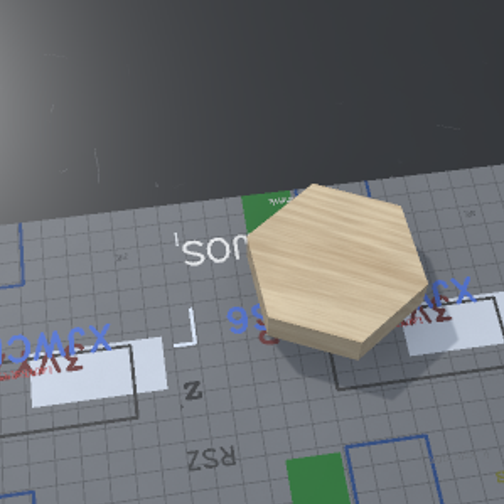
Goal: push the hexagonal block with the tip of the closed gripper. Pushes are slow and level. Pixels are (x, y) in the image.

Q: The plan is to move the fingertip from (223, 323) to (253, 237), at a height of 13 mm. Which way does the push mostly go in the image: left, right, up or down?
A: up

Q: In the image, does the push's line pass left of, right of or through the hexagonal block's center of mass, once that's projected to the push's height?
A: Left of it

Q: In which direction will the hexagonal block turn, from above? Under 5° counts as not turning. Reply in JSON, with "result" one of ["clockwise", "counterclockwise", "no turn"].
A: {"result": "clockwise"}
